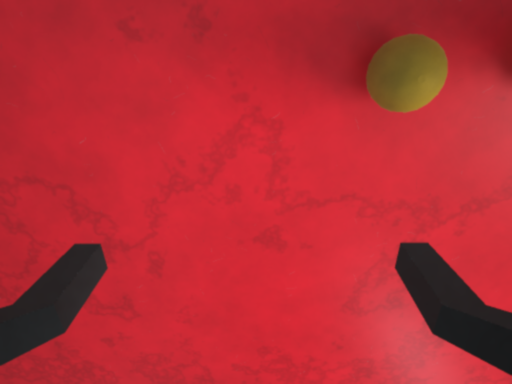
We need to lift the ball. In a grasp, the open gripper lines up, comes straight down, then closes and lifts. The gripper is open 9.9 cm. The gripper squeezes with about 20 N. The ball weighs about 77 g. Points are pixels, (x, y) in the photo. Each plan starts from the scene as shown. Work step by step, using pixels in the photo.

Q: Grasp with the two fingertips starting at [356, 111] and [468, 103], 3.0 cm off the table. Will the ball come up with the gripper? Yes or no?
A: Way in: clear.
The fingers overlap it by 2.2 cm from their tips.
They only catch its edge, so the first finger pushes it aside.
Answer: No

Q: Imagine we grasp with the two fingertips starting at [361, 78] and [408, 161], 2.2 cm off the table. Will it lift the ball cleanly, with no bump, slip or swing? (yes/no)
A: Way in: a finger hits the ball at [371, 76].
Answer: no
